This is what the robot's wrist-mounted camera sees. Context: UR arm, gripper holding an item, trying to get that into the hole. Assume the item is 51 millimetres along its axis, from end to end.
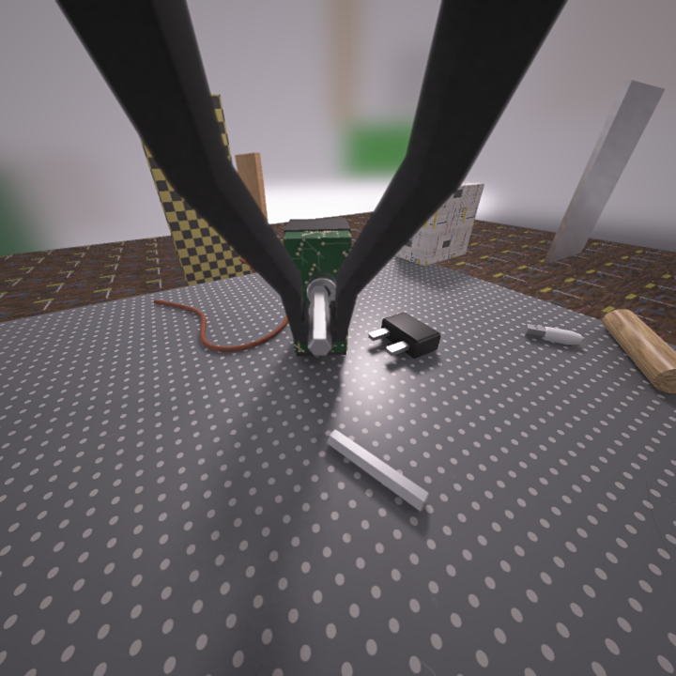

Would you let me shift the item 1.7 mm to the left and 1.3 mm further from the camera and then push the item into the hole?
No. That move goes the wrong way. Shift the item 1.7 mm to the right and 1.3 mm further from the camera. Then push it straight in.
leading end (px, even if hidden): (319, 292)
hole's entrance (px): (322, 293)
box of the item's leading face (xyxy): [312, 286, 325, 298]
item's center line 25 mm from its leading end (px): (319, 314)
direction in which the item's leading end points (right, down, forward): [-0.02, -0.55, 0.84]
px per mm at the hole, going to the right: 1.8
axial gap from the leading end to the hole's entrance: 1.6 mm
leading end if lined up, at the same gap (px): (322, 294)
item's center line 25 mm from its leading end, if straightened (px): (319, 314)
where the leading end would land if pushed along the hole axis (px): (319, 291)
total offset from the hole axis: 2.1 mm
